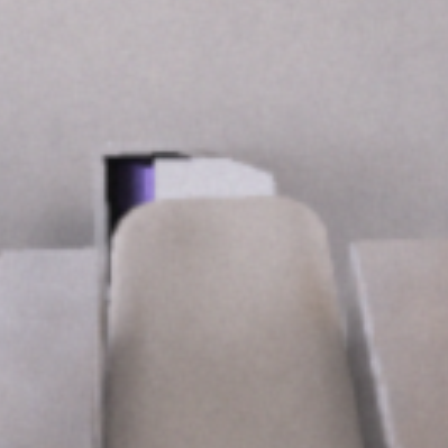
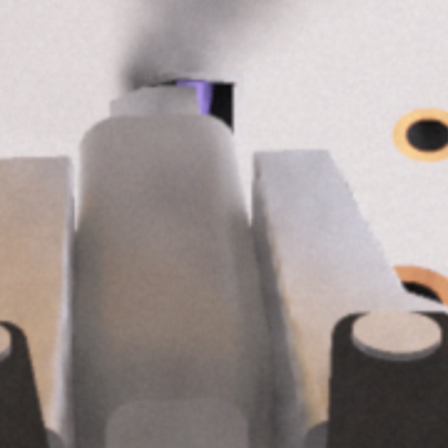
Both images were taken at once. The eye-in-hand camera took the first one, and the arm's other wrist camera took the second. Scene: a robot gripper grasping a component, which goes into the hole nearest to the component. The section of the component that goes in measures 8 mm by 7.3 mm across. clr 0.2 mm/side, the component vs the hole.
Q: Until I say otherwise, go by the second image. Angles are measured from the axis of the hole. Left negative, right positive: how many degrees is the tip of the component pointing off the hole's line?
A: -7°
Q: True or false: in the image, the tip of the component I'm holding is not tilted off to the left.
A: False
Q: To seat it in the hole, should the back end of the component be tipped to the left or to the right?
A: left
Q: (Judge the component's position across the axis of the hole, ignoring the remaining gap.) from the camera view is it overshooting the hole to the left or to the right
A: to the left
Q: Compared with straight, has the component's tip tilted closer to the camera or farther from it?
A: Farther from the camera.
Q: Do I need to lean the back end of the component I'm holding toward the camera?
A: No.
